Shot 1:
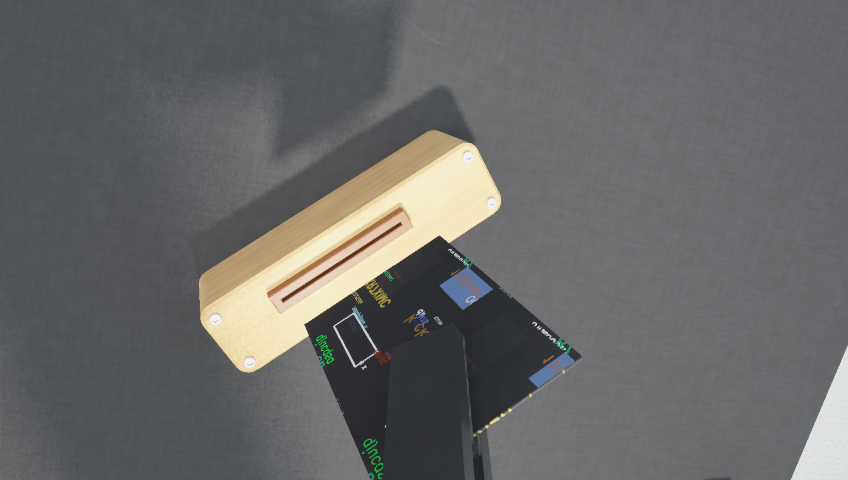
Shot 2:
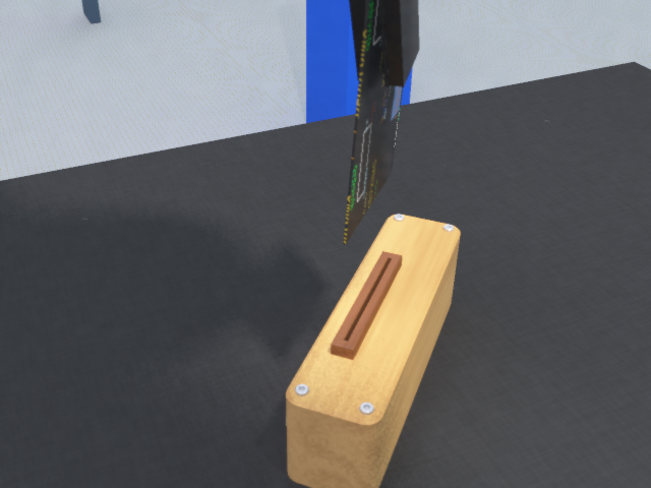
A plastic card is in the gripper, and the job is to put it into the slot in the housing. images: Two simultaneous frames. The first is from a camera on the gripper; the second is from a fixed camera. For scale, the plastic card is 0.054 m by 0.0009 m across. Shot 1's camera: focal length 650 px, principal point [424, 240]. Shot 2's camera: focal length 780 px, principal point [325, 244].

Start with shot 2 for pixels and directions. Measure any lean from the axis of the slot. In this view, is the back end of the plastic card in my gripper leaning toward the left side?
No
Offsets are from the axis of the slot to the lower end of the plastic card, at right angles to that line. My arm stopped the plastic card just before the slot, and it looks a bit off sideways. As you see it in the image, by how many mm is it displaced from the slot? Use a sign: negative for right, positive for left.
+1.9 mm
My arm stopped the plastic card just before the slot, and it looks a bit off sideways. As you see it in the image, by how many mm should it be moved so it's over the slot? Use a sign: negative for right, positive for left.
-1.9 mm
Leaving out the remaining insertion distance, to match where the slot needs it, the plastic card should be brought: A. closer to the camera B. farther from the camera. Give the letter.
A
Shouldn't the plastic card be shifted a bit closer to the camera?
Yes
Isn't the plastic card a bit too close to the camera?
No
